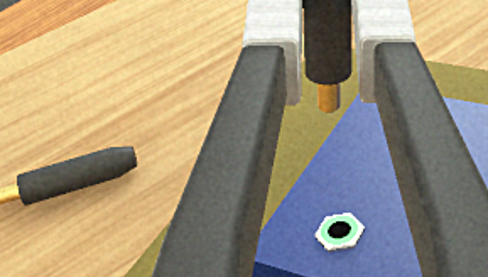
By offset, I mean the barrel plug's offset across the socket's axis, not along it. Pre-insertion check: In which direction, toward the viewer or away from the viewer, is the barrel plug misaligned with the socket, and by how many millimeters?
Away from the viewer, 4.9 mm
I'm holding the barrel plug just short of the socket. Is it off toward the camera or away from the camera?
It's off away from the camera.
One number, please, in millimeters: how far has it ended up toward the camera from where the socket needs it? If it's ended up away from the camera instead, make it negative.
-4.9 mm
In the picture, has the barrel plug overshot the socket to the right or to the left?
It has overshot to the right.
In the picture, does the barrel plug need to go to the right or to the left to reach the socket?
It needs to go to the left.
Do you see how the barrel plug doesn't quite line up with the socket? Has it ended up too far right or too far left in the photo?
It's ended up too far right.
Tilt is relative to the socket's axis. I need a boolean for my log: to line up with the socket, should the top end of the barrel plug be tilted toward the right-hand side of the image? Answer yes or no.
no
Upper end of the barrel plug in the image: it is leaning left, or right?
right
